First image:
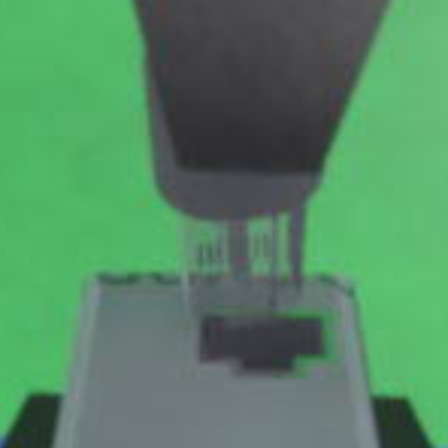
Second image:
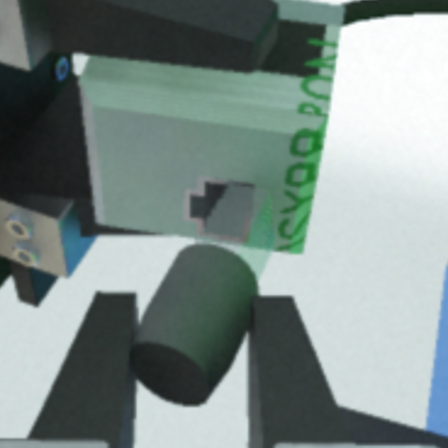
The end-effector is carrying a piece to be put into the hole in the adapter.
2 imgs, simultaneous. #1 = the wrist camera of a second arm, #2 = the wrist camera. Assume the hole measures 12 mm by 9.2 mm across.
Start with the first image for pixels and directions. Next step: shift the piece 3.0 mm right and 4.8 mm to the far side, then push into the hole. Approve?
No. That move goes the wrong way. Tilt the piece's tail end 12° to the far side, pivoting on its leading end. Turn it 11° clockwise, as seen from its tail end. Move the piece 3.0 mm right and 4.8 mm to the near side. Then guide it straight in.
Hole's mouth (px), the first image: (266, 336)
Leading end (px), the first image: (239, 288)
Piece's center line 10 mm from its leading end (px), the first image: (239, 216)
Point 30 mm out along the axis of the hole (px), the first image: (281, 47)
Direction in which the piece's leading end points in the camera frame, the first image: [0.02, 0.59, 0.81]
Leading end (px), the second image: (253, 214)
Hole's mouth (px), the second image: (224, 211)
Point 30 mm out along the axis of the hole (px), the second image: (189, 361)
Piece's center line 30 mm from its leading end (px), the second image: (179, 357)
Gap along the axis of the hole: 2.5 mm
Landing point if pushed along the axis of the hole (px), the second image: (255, 203)
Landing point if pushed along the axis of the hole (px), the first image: (239, 307)
